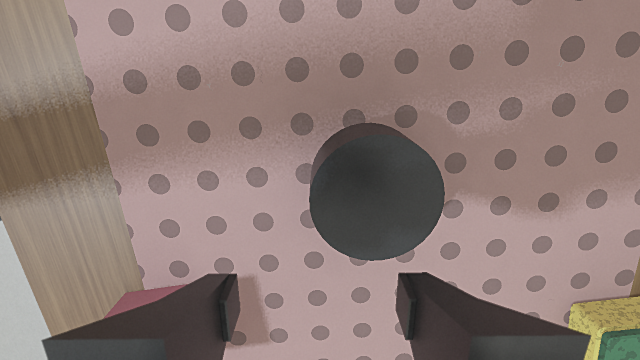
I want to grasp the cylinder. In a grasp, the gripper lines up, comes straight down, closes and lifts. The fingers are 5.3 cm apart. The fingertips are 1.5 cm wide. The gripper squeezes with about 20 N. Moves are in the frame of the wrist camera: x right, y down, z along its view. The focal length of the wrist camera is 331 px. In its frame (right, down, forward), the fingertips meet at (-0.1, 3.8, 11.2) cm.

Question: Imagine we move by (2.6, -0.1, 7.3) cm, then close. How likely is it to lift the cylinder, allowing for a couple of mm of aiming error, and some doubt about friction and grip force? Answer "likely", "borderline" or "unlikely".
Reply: unlikely

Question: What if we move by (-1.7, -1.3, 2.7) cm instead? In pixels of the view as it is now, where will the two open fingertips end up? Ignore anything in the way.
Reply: (213, 239) and (340, 238)

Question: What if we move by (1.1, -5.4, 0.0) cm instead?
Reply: (270, 132) and (428, 132)

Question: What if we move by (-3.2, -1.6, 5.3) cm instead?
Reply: (200, 222) and (307, 221)

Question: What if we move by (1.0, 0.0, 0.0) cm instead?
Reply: (268, 292) and (425, 291)
